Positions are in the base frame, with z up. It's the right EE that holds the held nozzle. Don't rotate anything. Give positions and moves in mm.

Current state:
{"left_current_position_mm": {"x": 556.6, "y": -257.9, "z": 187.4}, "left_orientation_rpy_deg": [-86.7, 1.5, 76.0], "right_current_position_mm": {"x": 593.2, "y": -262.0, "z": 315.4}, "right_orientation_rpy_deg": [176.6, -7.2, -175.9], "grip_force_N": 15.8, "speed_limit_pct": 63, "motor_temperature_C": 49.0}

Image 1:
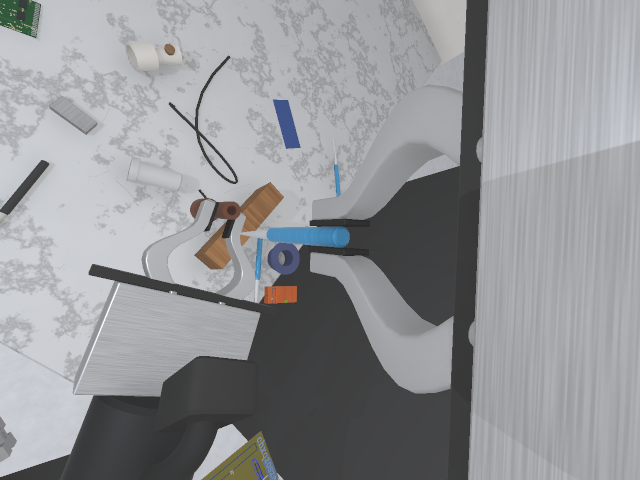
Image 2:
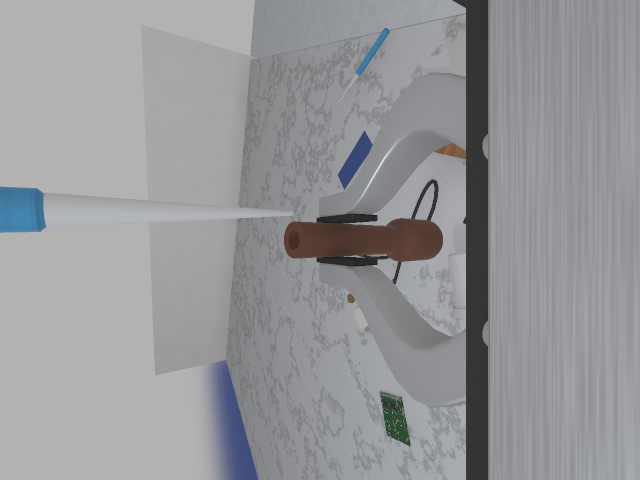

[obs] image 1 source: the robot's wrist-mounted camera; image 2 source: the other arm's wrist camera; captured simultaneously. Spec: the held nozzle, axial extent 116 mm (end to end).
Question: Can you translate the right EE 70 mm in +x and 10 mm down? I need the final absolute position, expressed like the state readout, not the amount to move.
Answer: {"x": 663.2, "y": -262.0, "z": 305.4}
